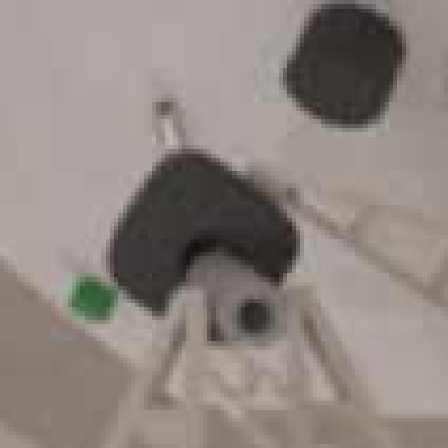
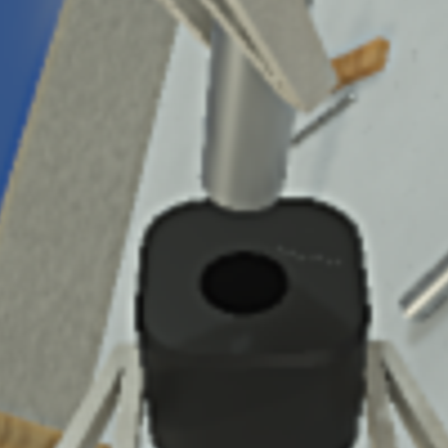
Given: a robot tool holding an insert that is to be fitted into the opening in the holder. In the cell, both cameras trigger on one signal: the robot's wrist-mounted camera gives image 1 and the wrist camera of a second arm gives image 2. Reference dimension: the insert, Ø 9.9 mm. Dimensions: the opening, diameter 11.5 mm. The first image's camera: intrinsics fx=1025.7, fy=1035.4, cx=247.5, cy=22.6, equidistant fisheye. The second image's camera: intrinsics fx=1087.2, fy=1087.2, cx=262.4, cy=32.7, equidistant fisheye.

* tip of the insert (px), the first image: (215, 282)
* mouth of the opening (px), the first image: (211, 264)
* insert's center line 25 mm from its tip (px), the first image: (251, 313)
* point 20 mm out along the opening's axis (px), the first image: (216, 286)
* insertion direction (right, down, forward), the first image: [-0.08, 0.06, 1.00]
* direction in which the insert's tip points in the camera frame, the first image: [-0.23, 0.07, 0.97]
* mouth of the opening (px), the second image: (244, 282)
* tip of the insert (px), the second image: (242, 179)
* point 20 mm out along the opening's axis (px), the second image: (241, 161)
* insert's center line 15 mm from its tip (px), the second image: (253, 84)
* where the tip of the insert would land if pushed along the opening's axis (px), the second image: (244, 282)
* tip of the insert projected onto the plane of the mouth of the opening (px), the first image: (211, 263)
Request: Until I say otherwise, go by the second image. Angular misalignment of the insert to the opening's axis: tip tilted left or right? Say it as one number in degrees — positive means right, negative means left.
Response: -5
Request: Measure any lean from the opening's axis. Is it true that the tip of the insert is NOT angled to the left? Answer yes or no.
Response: no
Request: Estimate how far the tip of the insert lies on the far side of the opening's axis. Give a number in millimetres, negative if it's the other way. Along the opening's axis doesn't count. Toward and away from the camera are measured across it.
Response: 0.1
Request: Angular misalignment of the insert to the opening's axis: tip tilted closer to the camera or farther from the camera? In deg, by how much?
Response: farther, 7 deg
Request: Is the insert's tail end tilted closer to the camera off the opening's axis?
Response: yes
